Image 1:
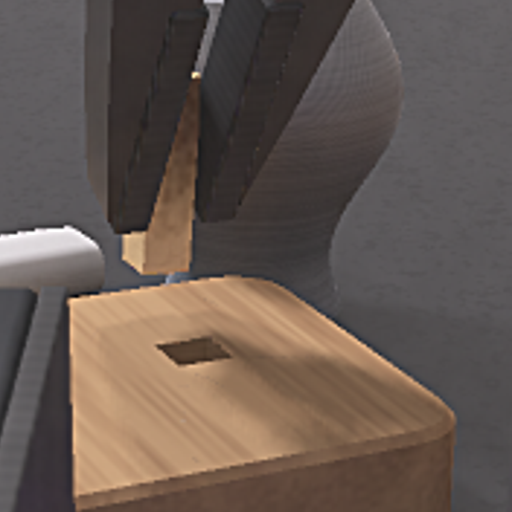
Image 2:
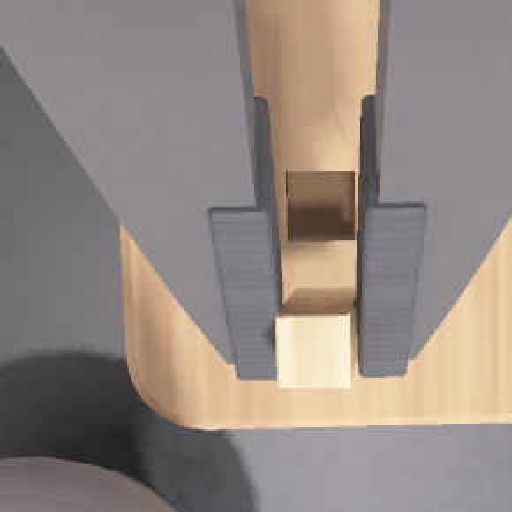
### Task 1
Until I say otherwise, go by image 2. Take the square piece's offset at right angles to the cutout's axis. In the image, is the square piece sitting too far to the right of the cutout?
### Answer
Yes
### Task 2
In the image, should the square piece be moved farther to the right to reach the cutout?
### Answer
No
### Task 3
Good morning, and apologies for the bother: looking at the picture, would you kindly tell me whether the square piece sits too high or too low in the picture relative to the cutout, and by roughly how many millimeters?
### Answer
Too low, by 13 mm
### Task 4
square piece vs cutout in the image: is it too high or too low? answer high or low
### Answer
low
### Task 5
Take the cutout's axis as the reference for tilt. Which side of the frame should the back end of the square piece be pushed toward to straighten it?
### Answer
Right
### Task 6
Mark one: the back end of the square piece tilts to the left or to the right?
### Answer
left
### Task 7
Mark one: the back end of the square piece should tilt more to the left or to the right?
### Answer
right
